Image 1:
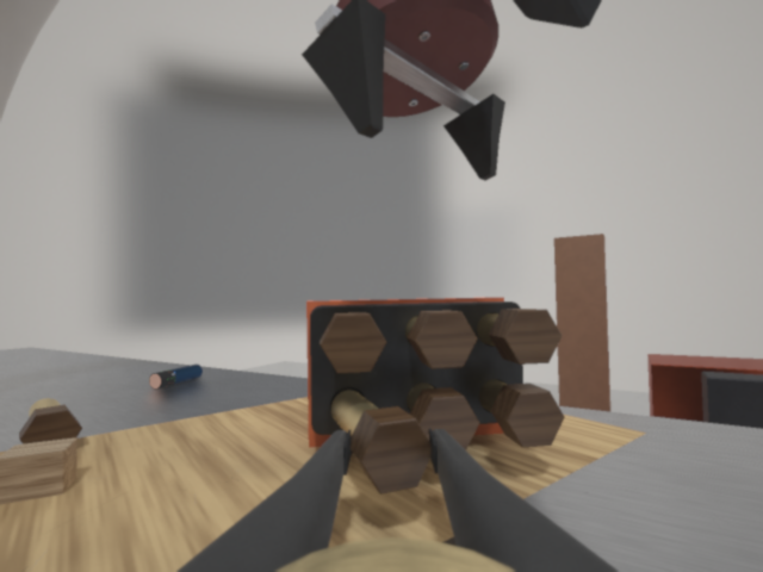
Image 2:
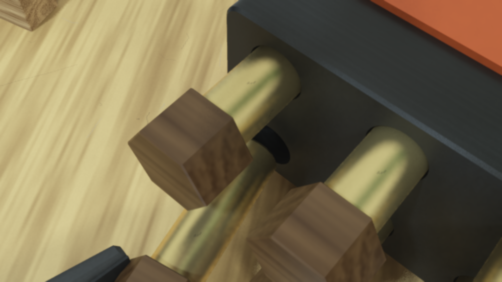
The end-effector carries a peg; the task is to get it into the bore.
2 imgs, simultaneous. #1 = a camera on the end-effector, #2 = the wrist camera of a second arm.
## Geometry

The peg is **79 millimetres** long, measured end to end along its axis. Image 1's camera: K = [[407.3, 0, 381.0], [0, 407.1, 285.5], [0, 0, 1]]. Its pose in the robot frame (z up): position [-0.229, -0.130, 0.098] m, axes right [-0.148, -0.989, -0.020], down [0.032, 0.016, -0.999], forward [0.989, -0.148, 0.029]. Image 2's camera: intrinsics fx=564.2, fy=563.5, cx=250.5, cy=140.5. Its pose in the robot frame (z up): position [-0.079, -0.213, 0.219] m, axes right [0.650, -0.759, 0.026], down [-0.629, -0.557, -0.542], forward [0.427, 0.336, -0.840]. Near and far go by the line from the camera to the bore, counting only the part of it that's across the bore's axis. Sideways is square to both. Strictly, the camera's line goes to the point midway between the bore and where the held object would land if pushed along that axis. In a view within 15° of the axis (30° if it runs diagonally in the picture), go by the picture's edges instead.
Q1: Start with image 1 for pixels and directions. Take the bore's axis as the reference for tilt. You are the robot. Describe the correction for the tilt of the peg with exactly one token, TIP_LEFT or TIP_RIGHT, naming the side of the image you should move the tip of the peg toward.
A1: TIP_RIGHT

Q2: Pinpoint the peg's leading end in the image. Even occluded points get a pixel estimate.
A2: (347, 407)

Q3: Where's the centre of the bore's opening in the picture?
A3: (348, 404)

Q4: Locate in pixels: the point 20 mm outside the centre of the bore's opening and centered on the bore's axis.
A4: (350, 414)

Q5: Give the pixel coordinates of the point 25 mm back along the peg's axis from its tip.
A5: (360, 419)

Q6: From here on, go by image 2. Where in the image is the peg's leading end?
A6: (254, 152)

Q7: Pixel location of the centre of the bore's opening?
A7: (268, 143)

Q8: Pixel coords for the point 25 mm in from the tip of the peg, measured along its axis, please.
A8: (221, 203)

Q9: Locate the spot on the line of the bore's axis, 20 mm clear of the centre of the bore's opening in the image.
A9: (234, 176)

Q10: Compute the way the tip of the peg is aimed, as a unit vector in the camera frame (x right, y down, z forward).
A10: [0.49, -0.73, 0.48]

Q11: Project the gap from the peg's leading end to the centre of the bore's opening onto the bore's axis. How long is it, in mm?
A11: 7.1 mm

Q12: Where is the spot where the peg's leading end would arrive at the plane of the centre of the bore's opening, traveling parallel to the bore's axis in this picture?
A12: (266, 141)

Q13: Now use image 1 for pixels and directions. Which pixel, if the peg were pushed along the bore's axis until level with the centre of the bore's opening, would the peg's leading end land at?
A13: (346, 404)
